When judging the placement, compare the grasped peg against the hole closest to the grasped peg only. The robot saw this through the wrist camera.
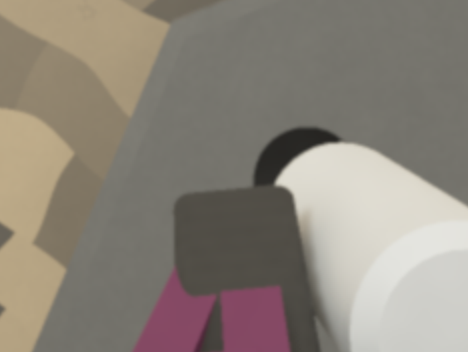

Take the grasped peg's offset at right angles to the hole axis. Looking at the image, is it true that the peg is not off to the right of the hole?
Yes
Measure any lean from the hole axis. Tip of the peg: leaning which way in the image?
Left
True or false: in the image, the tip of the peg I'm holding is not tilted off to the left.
False
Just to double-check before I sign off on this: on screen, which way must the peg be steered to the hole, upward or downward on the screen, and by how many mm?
Downward, 3 mm
